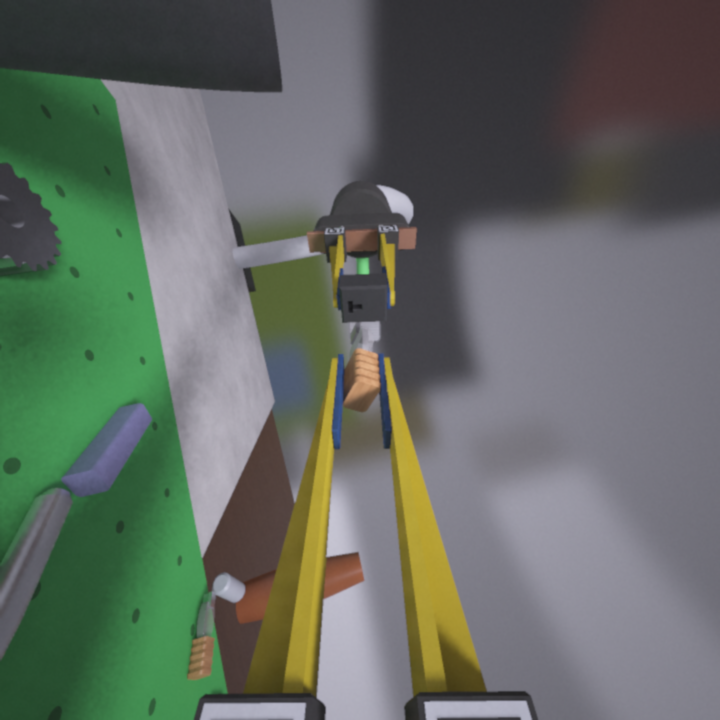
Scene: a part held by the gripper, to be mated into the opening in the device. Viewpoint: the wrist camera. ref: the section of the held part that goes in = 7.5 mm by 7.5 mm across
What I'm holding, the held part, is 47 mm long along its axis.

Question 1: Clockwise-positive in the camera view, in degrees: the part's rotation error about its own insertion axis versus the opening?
25°

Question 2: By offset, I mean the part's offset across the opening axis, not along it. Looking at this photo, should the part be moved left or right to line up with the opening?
It should be moved left.

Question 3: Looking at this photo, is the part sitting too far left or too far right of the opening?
It's sitting too far right.
